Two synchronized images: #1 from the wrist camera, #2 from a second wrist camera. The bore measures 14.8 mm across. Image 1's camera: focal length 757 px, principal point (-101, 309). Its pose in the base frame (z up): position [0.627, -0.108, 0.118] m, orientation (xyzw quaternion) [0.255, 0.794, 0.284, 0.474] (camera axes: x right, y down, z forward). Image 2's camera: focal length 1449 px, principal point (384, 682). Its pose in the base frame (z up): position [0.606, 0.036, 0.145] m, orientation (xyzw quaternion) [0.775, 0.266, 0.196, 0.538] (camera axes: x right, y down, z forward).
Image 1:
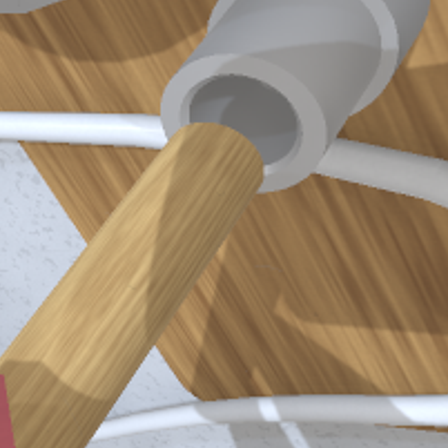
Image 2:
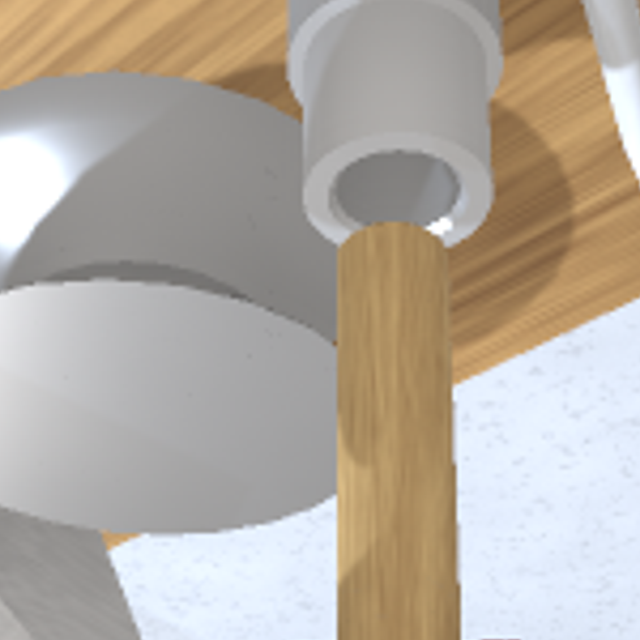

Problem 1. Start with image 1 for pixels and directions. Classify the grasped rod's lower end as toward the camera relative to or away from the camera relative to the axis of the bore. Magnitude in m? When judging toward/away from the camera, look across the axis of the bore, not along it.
0.0009 m toward
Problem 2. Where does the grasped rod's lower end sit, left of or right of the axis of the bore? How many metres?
0.0002 m right
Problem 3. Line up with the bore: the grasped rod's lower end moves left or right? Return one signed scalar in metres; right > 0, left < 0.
-0.0002
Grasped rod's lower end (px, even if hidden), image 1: (216, 159)
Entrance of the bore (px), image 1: (238, 127)
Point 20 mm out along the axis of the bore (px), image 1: (169, 222)
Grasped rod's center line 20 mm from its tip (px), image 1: (143, 260)
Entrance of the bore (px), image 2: (398, 198)
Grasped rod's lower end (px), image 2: (392, 251)
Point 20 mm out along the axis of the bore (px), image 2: (401, 343)
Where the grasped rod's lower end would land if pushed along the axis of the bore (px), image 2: (391, 196)
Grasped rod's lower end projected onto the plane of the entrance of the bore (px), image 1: (242, 124)
